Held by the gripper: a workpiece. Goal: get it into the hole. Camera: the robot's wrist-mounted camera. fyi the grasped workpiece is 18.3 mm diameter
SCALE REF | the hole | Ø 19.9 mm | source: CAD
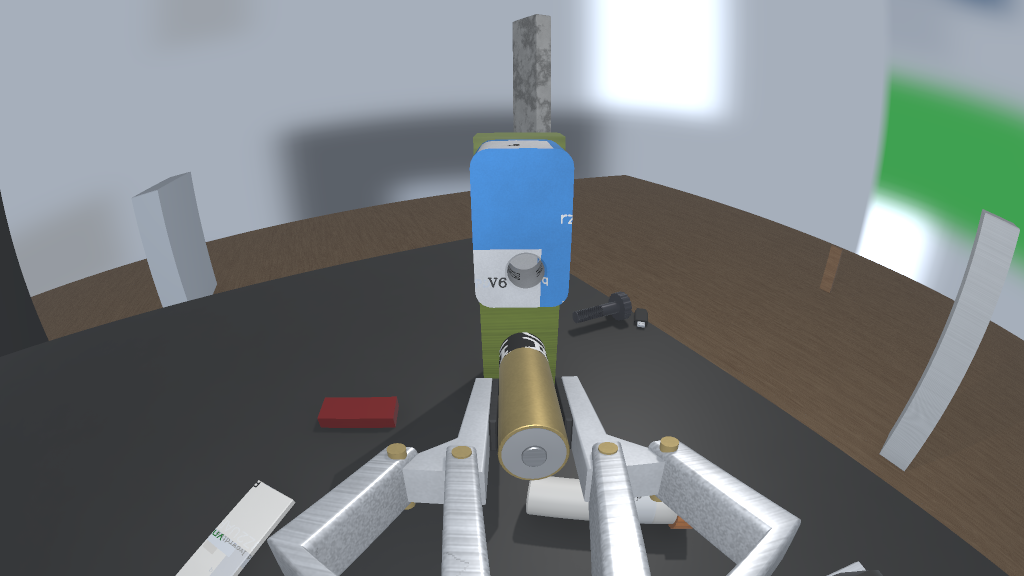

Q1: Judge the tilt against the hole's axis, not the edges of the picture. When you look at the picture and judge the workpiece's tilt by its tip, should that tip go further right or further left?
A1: The tip should go further right.
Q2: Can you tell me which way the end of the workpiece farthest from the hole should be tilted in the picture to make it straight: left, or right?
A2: Left
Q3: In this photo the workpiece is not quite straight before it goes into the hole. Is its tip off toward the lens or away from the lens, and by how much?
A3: Away from the lens, 12°
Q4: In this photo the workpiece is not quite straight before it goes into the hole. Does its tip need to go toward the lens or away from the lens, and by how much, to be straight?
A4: Toward the lens, 12°
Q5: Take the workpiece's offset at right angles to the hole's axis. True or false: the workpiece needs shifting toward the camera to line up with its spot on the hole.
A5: True
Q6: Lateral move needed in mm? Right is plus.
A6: 4.3 mm
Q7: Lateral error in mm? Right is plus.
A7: -4.3 mm
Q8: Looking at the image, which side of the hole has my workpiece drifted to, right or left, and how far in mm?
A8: Left, 4.3 mm
